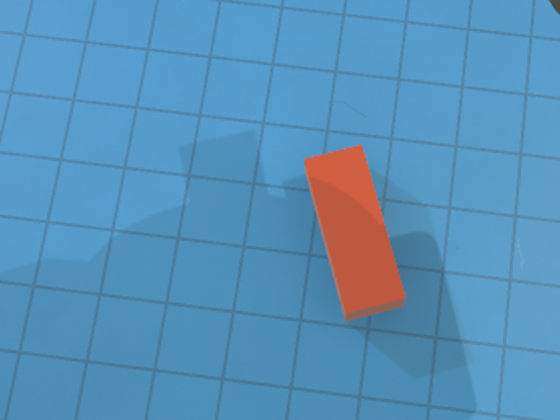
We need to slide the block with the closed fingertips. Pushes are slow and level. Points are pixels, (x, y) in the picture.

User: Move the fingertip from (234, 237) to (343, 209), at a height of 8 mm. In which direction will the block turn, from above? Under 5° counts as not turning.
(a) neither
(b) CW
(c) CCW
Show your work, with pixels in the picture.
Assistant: In the picture, it goes mostly right.
The center of mass is at (353, 233).
The push's line passes above the center of mass.
Pushing right, above the center of mass, turns it clockwise.
Answer: b
